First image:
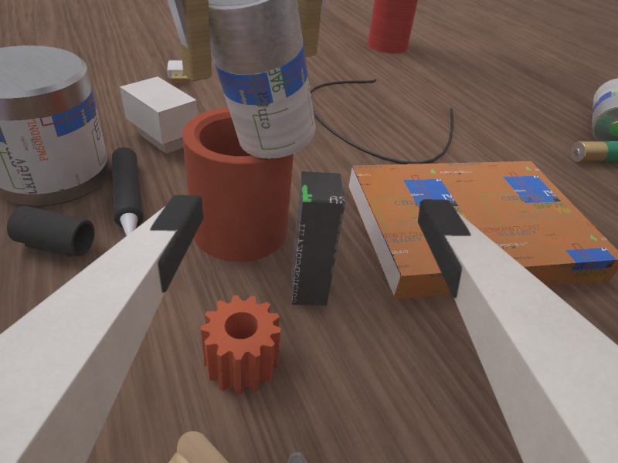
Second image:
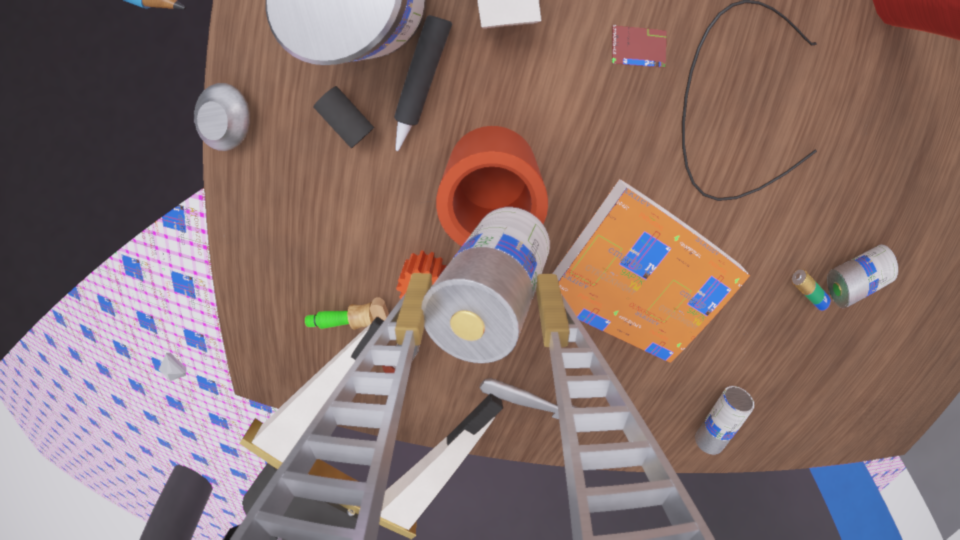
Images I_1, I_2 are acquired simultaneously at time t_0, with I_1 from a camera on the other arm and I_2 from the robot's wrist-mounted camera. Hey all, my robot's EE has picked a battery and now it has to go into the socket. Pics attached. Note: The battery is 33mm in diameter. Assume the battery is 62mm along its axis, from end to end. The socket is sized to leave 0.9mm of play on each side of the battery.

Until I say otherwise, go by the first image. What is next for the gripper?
Swing the battery's tail end 13° to the right and 9° away from the viewer, pivoting on its tip. Move the battery 16.1 mm to the left and 7.2 mm away from the viewer. Then guide it straight in.
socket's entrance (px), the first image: (239, 132)
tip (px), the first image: (277, 132)
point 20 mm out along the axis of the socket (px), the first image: (239, 89)
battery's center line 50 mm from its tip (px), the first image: (250, 17)
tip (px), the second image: (512, 242)
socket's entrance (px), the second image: (492, 206)
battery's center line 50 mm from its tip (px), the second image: (478, 305)
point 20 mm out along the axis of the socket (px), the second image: (492, 225)
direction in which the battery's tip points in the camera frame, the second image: [0.30, -0.48, 0.82]
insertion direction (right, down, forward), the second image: [0.03, -0.52, 0.86]
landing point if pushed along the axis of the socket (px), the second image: (512, 237)
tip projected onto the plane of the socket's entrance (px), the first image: (276, 142)
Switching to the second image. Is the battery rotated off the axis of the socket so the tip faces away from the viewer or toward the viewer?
away
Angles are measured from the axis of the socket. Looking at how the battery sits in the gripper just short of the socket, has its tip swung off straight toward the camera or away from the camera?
Its tip has swung 2° away from the camera.
